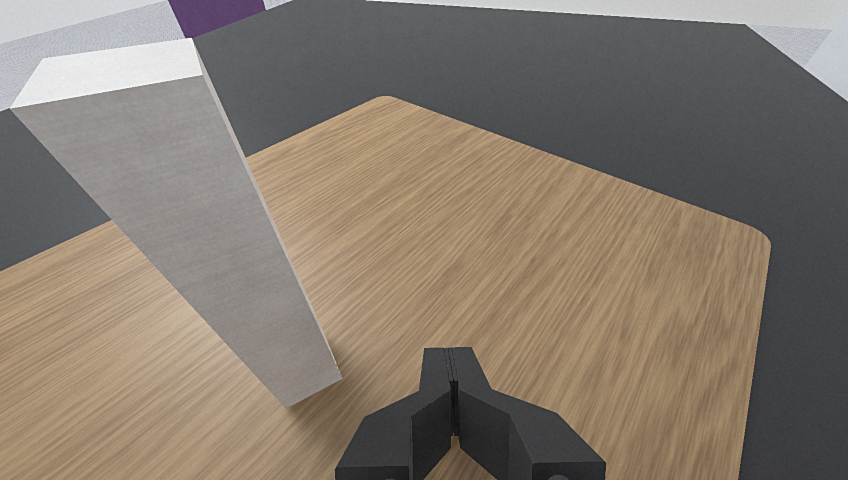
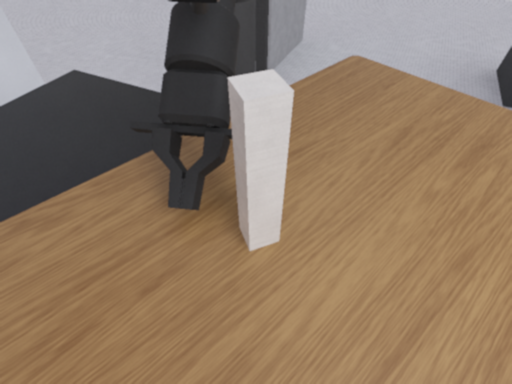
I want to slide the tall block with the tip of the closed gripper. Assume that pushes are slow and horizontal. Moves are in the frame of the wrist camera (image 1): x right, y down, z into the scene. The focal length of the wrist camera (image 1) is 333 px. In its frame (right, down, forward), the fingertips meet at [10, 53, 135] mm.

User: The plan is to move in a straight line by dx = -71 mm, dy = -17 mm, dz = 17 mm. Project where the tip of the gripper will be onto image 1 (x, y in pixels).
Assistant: [290, 318]

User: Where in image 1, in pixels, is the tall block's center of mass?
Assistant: [254, 284]

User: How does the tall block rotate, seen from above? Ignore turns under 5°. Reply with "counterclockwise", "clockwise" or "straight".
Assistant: counterclockwise

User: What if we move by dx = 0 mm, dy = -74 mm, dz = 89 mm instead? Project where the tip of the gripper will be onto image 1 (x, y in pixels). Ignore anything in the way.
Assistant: [438, 209]

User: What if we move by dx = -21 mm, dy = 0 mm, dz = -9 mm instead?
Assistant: [393, 381]

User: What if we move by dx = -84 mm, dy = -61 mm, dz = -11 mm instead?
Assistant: [224, 218]

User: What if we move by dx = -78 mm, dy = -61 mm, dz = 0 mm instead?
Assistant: [254, 220]
